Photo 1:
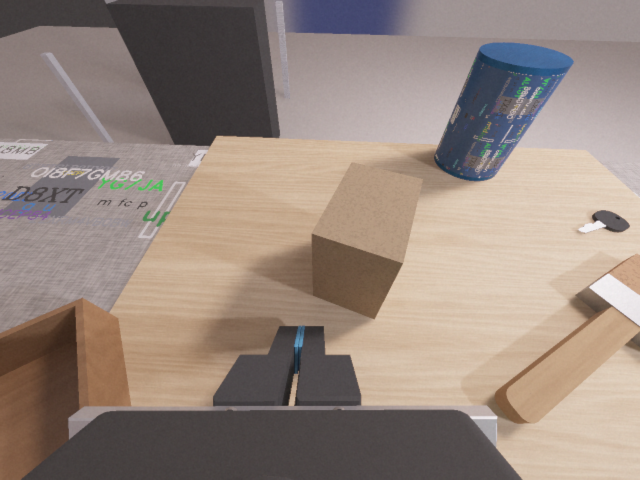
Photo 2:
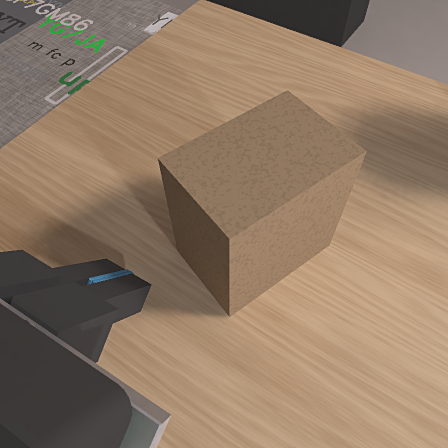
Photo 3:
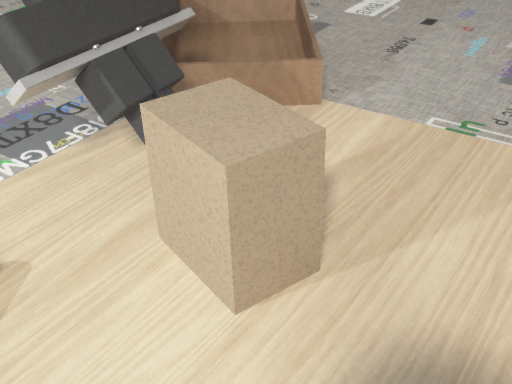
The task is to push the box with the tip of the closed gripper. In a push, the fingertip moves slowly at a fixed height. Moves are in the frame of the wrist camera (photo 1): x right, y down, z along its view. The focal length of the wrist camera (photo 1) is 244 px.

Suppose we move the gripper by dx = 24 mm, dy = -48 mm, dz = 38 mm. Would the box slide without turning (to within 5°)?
No.

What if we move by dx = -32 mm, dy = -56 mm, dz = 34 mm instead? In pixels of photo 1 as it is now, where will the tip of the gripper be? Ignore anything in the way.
[264, 248]

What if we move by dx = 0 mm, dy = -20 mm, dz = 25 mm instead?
[304, 297]

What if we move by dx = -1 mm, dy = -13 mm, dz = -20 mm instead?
[296, 327]

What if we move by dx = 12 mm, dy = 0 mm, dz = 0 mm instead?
[320, 336]

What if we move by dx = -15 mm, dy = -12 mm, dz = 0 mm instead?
[278, 318]
